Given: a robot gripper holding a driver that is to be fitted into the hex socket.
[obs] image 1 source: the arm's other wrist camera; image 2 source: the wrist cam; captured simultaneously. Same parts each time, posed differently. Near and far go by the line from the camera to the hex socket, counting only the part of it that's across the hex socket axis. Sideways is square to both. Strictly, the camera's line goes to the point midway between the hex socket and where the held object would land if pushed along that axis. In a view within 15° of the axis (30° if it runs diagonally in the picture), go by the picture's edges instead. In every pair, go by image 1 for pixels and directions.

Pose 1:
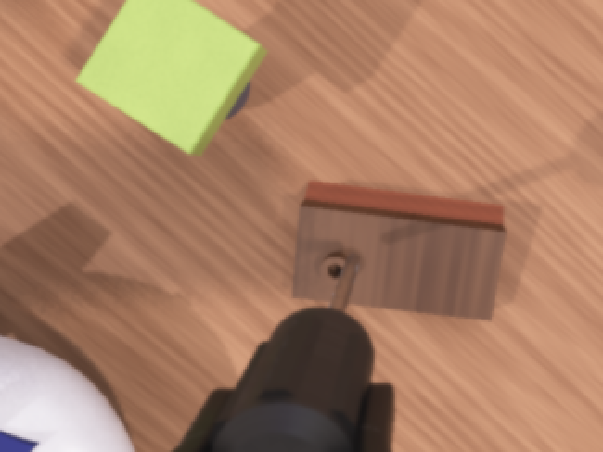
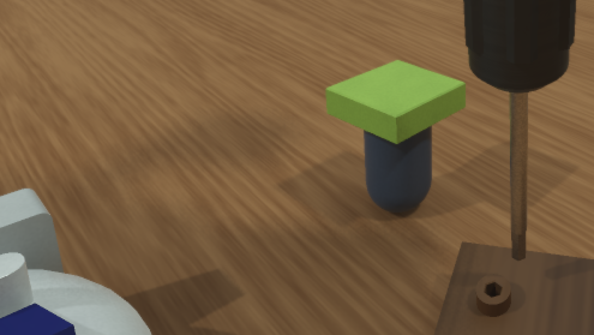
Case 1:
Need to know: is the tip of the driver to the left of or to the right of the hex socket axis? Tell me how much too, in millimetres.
Right, 3.9 mm

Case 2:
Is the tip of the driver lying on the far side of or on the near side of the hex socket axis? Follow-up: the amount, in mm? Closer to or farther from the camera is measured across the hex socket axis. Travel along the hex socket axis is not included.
Near side, 7.7 mm

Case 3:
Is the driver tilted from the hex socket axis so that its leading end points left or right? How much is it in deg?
0 deg
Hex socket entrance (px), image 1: [335, 271]
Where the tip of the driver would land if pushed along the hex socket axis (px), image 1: [356, 252]

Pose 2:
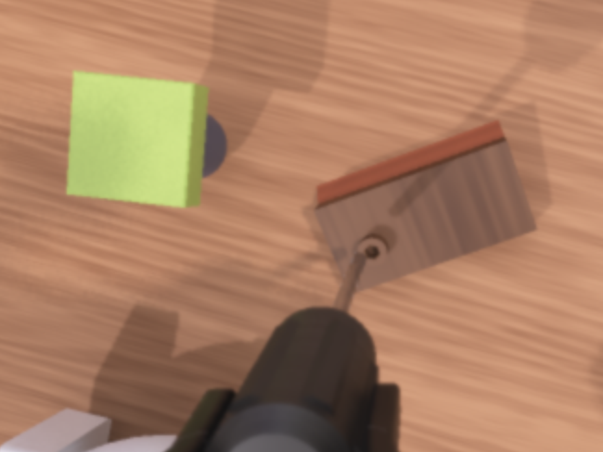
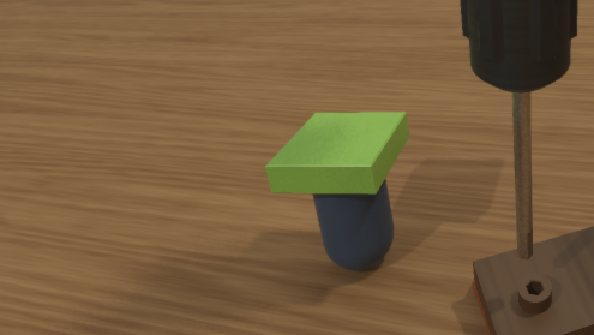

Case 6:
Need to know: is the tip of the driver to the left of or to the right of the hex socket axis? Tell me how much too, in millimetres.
Left, 2.9 mm

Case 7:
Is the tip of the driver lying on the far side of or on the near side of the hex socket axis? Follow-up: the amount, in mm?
Near side, 0.9 mm

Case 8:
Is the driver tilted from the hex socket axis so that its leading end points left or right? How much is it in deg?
0 deg
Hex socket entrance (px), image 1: [372, 252]
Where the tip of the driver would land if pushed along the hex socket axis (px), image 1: [363, 246]

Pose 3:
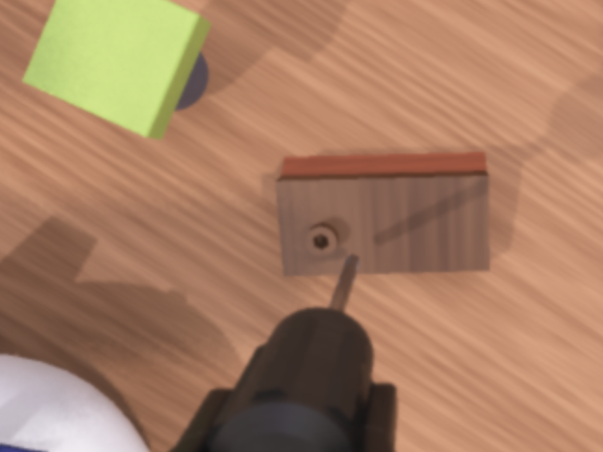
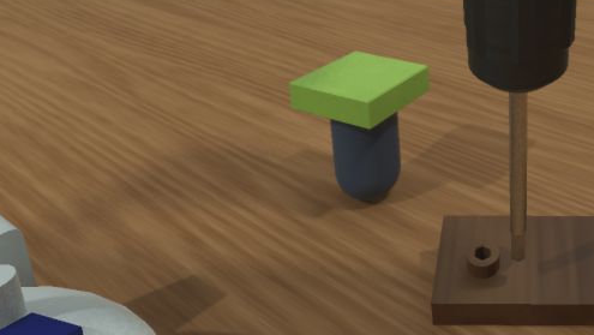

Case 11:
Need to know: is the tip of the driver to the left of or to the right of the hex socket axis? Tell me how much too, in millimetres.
Right, 10.6 mm

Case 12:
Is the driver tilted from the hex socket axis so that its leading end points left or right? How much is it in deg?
0 deg
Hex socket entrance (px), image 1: [320, 242]
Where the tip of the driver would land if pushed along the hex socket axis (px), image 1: [354, 255]
